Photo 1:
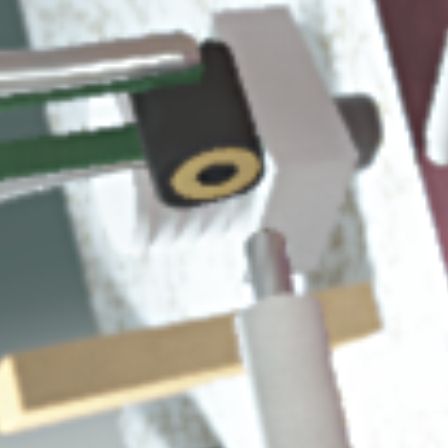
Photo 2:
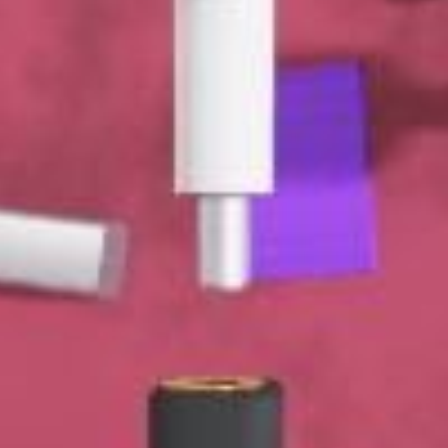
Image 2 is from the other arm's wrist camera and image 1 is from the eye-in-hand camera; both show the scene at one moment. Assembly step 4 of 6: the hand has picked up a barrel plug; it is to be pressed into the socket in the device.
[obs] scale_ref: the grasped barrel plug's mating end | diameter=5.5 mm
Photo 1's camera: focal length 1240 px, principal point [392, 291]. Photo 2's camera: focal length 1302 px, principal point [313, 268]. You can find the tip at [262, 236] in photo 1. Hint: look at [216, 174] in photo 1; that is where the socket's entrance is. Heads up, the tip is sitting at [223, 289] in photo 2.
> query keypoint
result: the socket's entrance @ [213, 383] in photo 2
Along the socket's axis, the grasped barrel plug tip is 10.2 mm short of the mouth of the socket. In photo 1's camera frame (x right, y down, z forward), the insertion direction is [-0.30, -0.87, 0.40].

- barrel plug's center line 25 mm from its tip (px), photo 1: [300, 417]
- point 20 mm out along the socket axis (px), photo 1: [256, 307]
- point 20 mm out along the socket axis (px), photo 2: [213, 201]
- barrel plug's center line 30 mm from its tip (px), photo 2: [223, 18]
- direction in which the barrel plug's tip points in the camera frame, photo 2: [-0.01, 1.00, 0.10]
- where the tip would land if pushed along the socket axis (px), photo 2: [223, 380]
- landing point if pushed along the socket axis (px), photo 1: [242, 170]
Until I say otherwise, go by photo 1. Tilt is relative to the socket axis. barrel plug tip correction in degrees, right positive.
-4
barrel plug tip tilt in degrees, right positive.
4
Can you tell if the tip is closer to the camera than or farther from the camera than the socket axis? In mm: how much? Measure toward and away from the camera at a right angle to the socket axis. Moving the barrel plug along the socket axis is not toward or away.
farther, 1 mm
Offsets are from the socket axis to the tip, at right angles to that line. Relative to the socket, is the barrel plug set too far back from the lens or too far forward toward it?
Too far back from the lens, 1 mm.
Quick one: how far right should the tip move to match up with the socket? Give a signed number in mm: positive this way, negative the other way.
-3
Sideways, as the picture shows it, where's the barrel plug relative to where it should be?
Too far right
